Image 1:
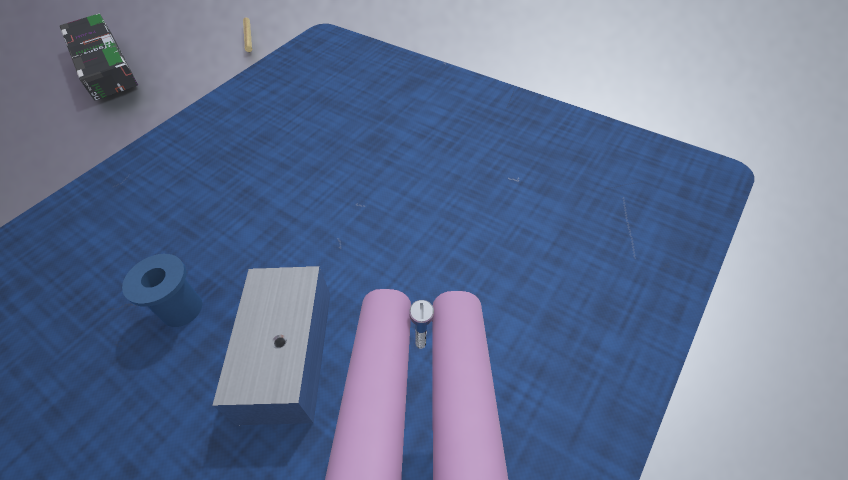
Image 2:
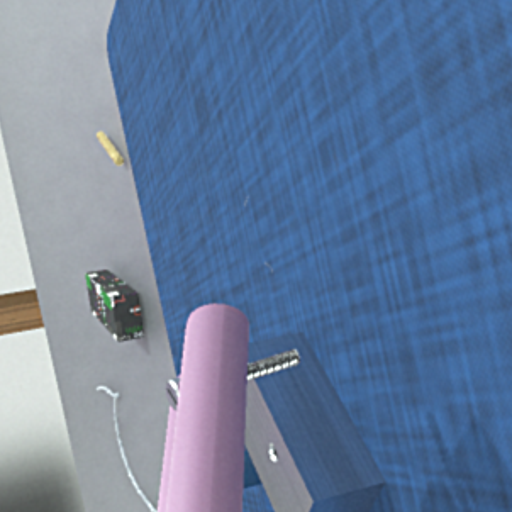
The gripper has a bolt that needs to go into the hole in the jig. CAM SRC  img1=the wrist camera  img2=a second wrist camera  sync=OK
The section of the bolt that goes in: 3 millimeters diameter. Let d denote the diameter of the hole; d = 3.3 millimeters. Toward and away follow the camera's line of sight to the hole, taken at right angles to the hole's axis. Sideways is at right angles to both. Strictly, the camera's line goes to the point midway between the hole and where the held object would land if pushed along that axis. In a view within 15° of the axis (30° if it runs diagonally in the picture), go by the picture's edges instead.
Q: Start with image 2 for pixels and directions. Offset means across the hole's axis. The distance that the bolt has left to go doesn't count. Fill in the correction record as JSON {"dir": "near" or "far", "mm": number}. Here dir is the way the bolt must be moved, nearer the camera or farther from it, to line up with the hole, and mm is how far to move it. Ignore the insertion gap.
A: {"dir": "far", "mm": 39}
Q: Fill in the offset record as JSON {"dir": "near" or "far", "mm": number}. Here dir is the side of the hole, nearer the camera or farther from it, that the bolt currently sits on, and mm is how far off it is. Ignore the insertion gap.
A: {"dir": "near", "mm": 39}
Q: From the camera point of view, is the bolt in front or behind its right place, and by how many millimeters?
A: In front, 39 mm
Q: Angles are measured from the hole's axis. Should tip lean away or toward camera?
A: toward
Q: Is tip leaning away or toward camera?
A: away
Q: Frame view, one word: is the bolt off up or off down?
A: up
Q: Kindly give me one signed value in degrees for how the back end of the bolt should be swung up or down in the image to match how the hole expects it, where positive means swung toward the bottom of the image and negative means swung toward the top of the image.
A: -6°
